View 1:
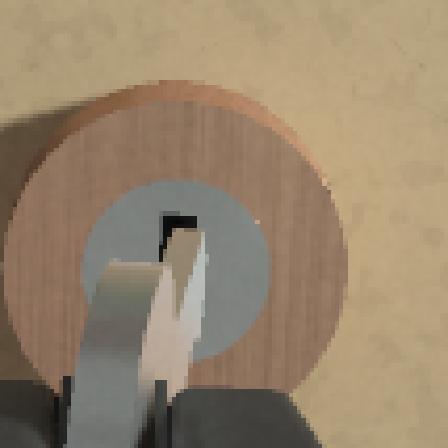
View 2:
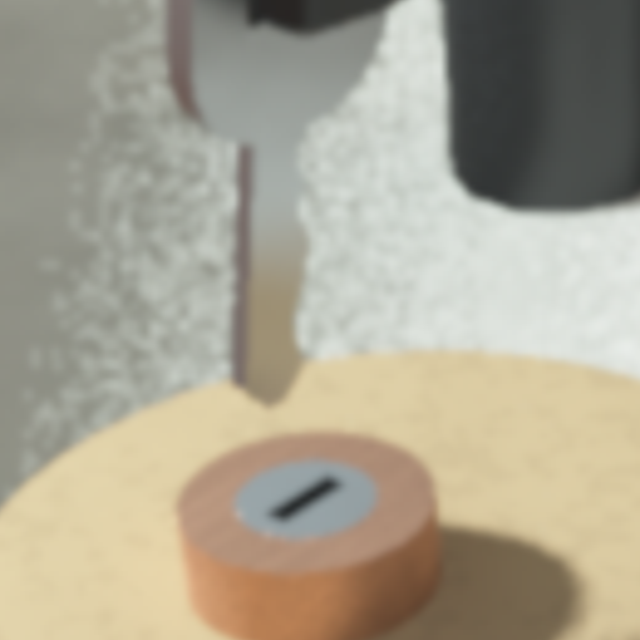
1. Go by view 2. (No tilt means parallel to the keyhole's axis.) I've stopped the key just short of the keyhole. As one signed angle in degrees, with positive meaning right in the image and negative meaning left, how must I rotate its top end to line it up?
-7.5°
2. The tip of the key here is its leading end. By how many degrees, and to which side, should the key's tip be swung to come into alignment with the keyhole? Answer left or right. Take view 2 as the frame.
7.5 degrees, right
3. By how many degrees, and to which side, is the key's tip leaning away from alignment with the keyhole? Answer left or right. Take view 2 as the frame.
7.5 degrees, left
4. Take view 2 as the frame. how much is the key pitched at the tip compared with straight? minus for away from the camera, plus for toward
-1.8°
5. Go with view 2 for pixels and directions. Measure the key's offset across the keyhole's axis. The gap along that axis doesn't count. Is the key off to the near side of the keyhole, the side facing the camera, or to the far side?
near
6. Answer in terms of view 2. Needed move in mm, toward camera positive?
-1.4 mm
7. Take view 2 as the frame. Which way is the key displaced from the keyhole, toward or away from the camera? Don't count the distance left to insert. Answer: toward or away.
toward
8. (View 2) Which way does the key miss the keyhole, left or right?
left
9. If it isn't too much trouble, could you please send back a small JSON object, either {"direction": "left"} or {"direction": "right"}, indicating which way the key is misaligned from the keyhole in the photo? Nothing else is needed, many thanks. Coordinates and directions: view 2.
{"direction": "left"}
